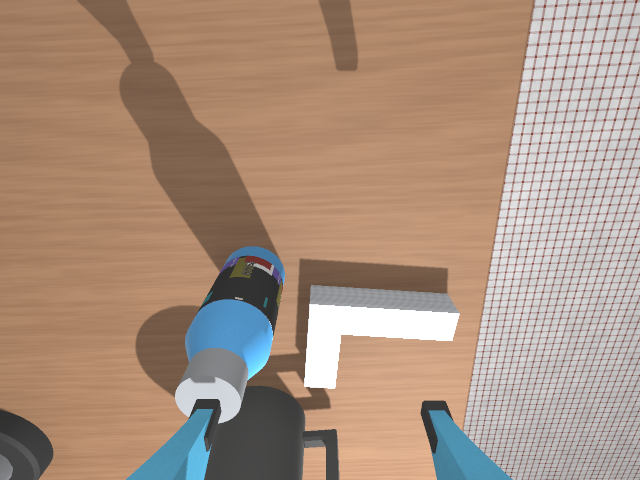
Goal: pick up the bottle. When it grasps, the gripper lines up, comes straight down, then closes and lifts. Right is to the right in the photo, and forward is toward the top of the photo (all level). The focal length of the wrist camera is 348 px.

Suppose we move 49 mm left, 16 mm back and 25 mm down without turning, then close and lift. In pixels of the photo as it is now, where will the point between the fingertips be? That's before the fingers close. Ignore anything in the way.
(221, 386)

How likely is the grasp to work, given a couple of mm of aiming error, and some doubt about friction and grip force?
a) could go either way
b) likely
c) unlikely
b

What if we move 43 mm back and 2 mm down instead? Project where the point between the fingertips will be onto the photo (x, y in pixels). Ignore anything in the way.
(320, 472)

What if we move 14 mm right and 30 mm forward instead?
(360, 346)

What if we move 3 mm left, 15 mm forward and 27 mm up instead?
(310, 443)
